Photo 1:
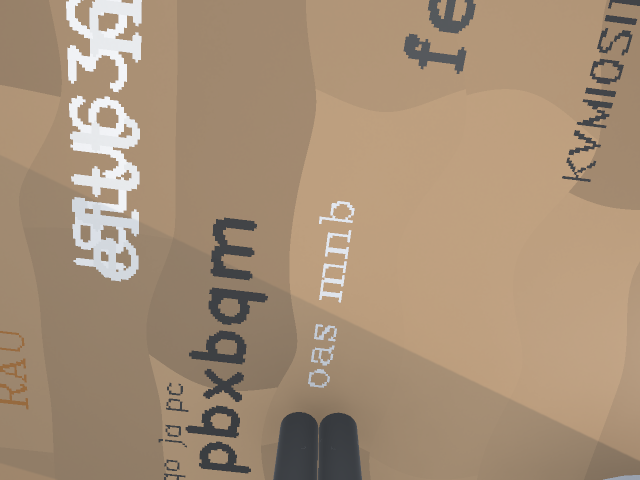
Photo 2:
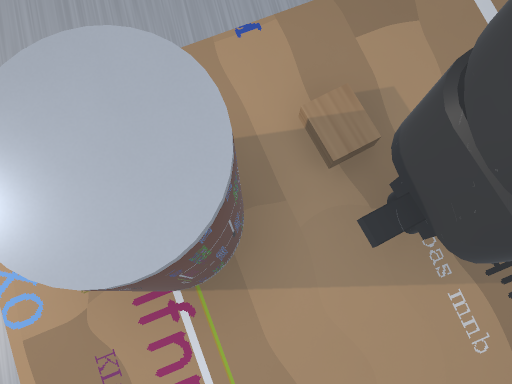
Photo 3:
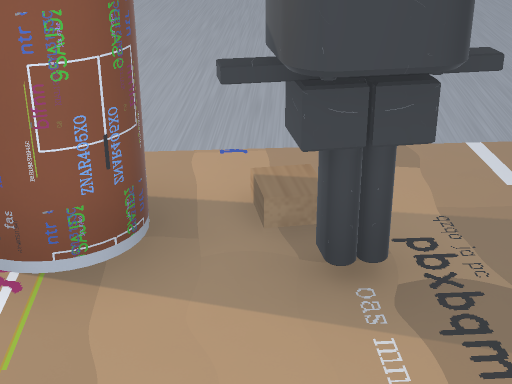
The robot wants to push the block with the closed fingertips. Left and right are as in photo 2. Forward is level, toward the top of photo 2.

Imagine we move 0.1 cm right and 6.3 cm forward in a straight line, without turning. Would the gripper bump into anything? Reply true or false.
false
